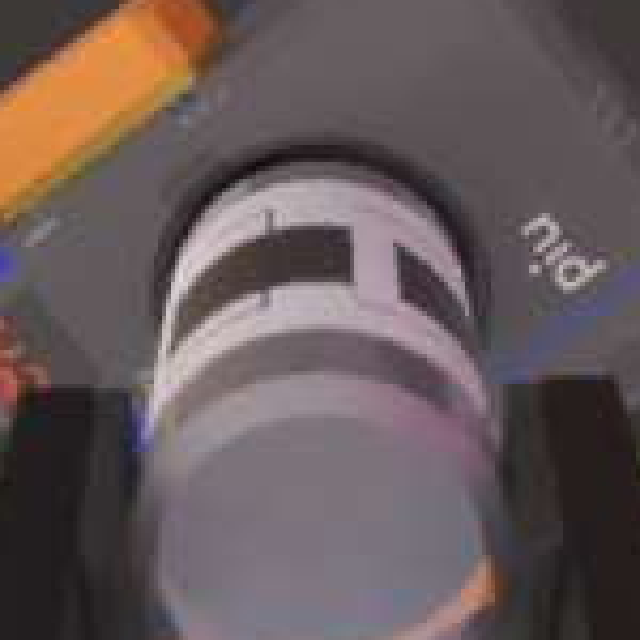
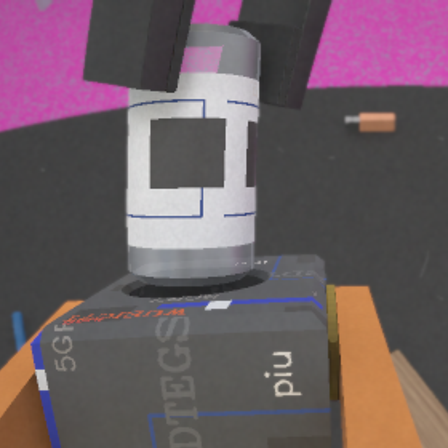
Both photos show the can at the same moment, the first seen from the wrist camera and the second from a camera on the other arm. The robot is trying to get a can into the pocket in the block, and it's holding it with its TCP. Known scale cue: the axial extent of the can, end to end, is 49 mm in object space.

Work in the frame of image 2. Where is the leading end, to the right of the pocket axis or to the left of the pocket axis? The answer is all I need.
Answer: left
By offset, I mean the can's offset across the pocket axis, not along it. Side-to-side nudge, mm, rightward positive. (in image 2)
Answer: 0.9 mm
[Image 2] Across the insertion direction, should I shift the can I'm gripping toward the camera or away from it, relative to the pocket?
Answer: I should shift it toward the camera.
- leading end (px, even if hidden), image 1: (318, 292)
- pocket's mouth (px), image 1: (321, 301)
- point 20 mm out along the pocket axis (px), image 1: (309, 380)
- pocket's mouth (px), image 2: (196, 280)
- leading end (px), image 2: (191, 276)
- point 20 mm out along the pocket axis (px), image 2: (189, 183)
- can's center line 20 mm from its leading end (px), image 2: (191, 179)
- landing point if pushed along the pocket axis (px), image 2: (191, 280)
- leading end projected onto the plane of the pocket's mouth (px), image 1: (318, 289)
